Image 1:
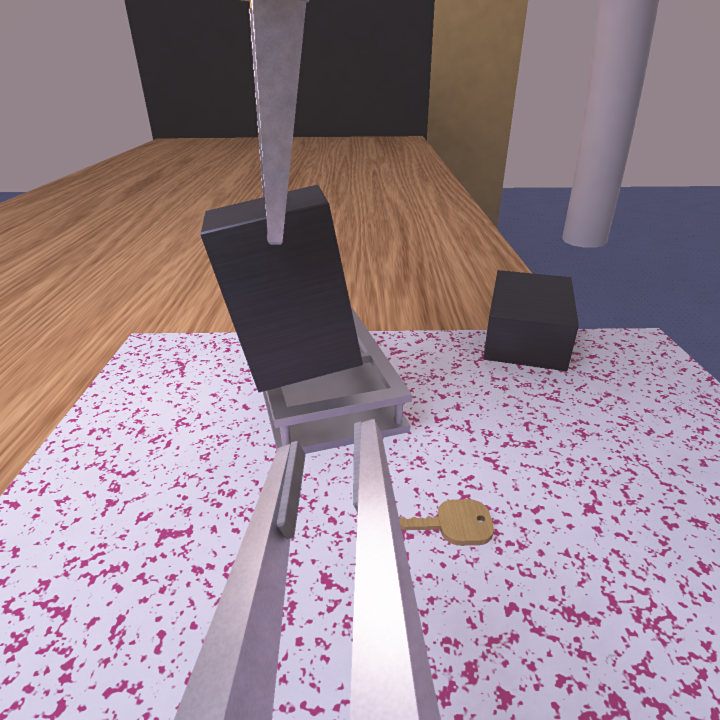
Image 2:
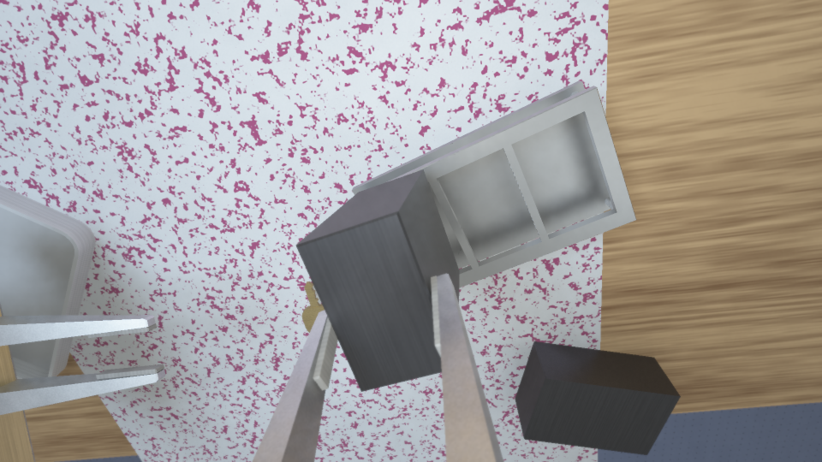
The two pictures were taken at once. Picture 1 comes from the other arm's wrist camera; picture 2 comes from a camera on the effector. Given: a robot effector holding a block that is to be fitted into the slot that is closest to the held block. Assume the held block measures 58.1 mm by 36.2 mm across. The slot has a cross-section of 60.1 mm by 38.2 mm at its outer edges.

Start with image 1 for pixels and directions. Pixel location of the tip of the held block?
(307, 362)

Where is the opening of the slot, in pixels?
(331, 379)

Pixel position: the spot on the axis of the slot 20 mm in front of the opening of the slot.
(330, 349)

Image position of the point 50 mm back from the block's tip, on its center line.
(285, 282)

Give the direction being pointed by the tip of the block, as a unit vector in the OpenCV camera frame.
[0.17, 0.82, 0.55]

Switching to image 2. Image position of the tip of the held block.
(409, 231)

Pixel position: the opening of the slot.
(421, 240)

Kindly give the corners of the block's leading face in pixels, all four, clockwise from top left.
(360, 192), (422, 170), (457, 269), (398, 287)

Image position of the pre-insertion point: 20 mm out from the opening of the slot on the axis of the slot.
(420, 257)

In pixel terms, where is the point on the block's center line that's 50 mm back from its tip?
(395, 265)

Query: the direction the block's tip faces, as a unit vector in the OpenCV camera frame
[0.12, -0.28, 0.95]

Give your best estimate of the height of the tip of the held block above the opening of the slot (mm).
14.3 mm

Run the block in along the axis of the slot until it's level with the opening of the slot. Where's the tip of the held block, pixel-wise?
(411, 220)

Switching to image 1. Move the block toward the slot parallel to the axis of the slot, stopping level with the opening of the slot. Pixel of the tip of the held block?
(309, 382)

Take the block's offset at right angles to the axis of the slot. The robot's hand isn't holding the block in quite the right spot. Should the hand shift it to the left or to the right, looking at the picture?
It should shift it to the right.

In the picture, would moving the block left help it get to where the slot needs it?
No

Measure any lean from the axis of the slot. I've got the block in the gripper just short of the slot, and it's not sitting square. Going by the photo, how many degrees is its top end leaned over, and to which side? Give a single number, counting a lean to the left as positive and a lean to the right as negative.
10°

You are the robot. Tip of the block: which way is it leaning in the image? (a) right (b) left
a

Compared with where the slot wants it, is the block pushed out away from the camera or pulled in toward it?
Pulled in

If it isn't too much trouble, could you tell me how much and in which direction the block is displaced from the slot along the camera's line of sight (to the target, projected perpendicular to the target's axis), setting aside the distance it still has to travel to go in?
2.4 mm toward the camera

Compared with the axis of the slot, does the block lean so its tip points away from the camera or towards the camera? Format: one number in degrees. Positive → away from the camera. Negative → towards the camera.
2

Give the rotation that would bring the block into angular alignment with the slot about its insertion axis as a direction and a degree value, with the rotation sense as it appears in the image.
anticlockwise 6 deg

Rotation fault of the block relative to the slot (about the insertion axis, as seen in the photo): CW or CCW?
CW

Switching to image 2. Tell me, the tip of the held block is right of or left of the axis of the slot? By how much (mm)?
Left, 6.6 mm

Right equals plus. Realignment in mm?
6.6 mm
